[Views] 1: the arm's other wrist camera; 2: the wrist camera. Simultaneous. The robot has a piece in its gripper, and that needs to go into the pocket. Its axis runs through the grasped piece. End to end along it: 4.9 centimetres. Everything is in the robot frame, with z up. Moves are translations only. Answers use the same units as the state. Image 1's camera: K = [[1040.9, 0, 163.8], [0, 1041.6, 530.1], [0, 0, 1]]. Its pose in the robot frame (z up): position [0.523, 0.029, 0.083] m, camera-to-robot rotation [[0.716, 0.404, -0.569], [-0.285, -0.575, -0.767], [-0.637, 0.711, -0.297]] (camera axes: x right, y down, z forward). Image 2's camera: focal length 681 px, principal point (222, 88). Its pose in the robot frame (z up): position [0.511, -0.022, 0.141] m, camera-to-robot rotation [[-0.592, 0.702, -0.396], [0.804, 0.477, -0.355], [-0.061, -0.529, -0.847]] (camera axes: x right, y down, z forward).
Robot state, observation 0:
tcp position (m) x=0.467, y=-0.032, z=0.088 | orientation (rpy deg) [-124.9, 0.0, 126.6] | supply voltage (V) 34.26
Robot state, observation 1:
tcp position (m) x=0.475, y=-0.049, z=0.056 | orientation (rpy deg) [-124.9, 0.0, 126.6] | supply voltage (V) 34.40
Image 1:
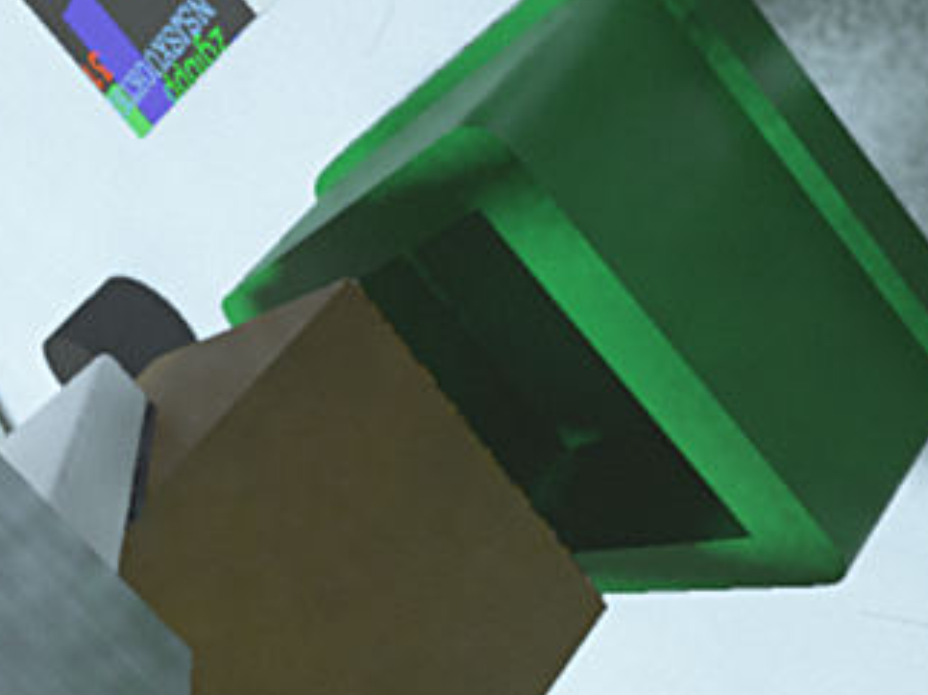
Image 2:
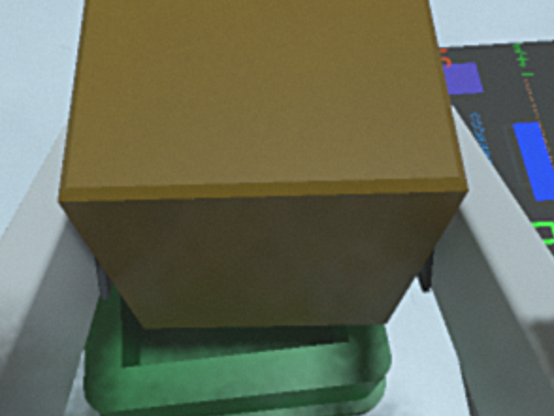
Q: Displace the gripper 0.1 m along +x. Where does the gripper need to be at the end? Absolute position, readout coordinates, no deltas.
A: x=0.575, y=-0.049, z=0.056
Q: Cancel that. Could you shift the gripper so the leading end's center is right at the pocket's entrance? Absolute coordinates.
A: x=0.479, y=-0.054, z=0.043
